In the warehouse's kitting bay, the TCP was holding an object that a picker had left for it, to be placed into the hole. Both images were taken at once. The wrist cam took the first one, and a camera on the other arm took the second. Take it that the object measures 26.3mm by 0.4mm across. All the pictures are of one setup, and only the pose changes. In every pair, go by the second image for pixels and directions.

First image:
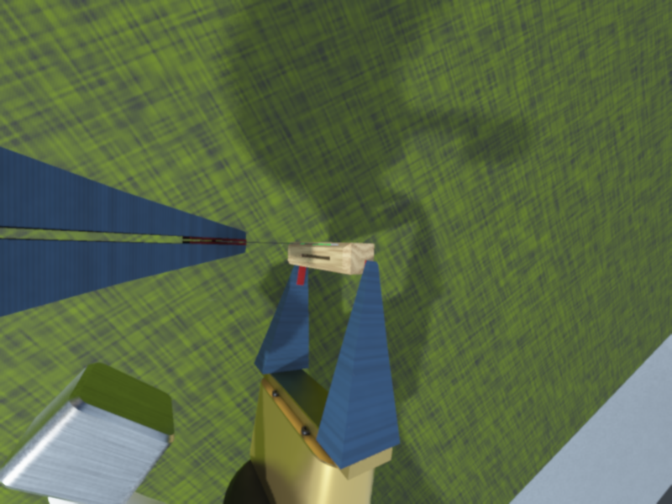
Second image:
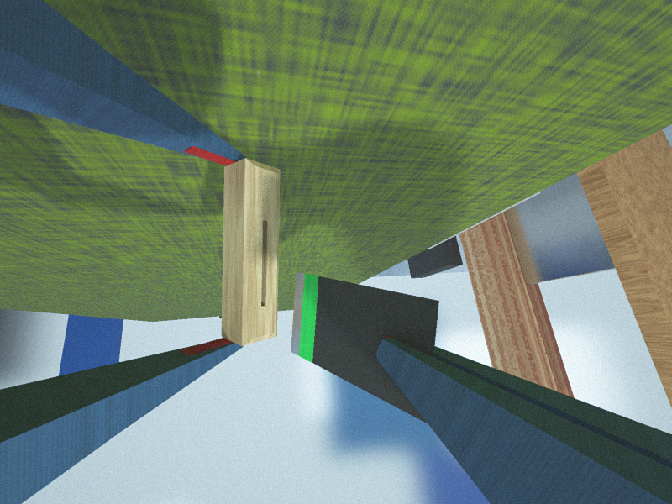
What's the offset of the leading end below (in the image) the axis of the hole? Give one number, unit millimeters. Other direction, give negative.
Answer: 14.0
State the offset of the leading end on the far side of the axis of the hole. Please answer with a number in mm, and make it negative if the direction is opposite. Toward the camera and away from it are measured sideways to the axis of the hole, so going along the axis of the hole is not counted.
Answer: 9.4
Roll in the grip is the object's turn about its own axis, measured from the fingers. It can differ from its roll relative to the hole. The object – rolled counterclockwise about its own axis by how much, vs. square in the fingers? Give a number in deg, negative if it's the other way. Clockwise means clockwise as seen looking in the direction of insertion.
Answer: 0.0
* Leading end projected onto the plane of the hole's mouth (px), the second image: [279, 308]
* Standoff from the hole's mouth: 7.3 mm

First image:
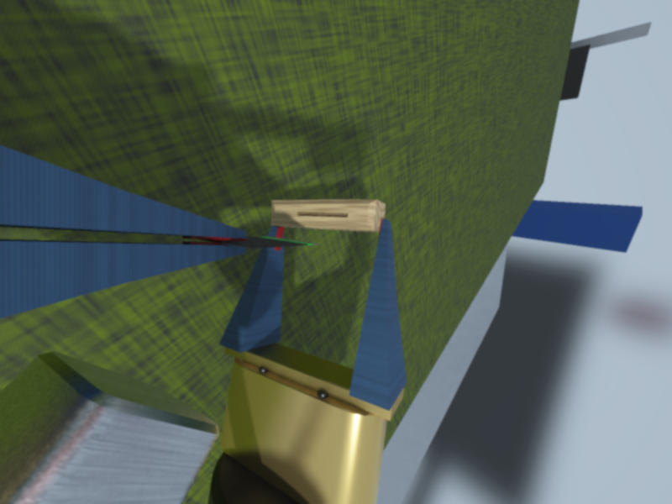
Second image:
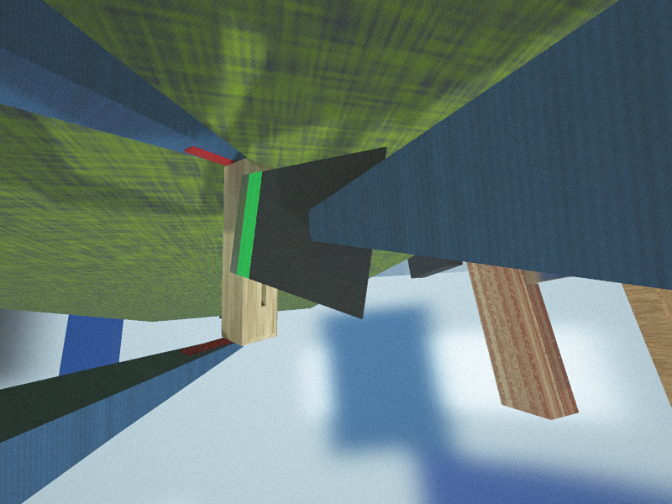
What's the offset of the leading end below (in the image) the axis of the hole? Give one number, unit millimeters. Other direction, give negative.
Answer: -11.6
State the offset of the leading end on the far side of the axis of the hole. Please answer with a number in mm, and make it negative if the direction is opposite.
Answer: -12.6
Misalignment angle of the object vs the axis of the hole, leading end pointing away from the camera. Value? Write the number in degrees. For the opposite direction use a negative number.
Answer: 2.8
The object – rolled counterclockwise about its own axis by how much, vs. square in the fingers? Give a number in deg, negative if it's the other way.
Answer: -6.0
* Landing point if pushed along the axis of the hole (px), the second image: [226, 225]
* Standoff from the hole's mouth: 5.6 mm
